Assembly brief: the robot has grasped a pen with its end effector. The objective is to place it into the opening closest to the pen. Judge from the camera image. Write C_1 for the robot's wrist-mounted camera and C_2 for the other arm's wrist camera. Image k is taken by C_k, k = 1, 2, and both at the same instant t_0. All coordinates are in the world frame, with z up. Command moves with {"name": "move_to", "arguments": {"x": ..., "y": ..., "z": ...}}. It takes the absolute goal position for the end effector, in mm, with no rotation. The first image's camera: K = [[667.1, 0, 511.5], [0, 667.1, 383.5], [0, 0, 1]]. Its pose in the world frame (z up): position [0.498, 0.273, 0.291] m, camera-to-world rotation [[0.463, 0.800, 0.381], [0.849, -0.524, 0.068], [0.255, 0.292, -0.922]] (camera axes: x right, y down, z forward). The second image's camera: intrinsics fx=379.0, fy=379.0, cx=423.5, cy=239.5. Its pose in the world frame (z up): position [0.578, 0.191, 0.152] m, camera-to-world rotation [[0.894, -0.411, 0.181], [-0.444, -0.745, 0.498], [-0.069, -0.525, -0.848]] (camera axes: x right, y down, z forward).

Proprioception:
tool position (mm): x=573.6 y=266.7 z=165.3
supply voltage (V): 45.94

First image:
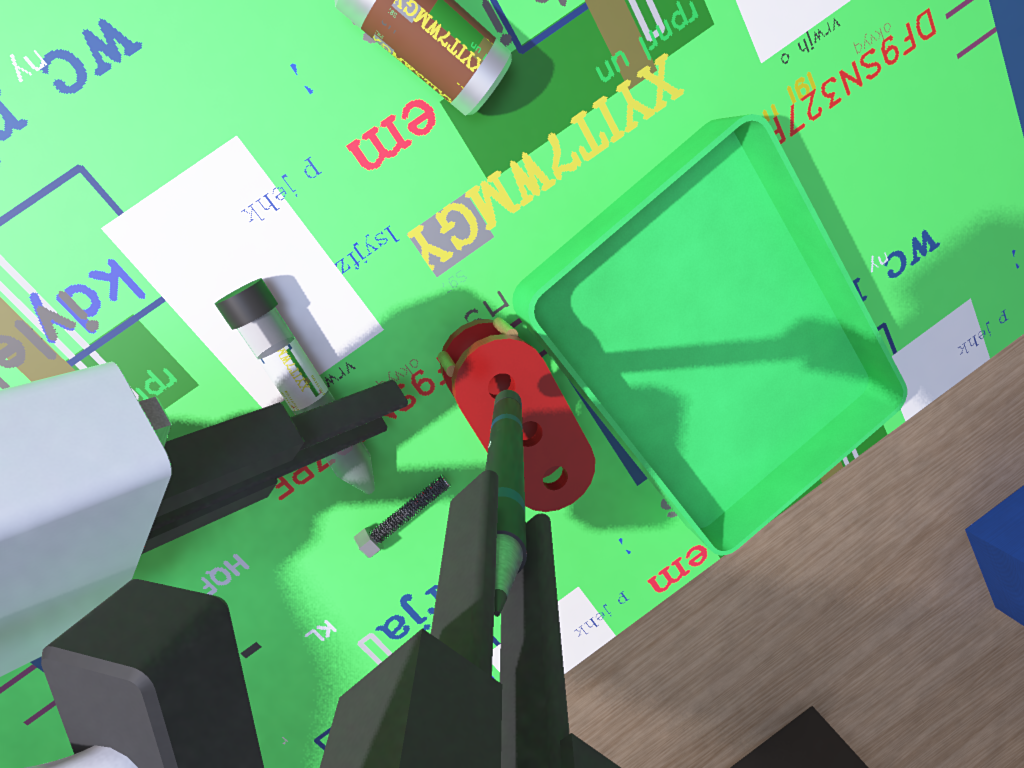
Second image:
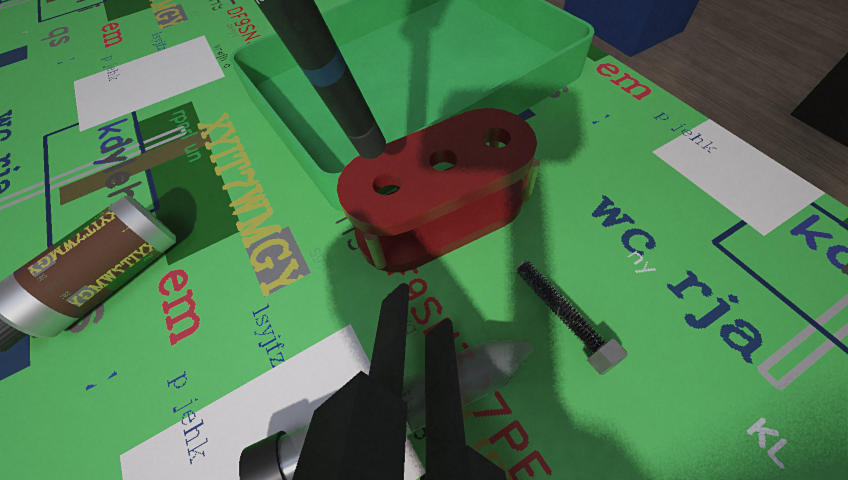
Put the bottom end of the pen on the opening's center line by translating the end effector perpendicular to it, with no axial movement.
{"name": "move_to", "arguments": {"x": 576.2, "y": 268.9, "z": 165.3}}
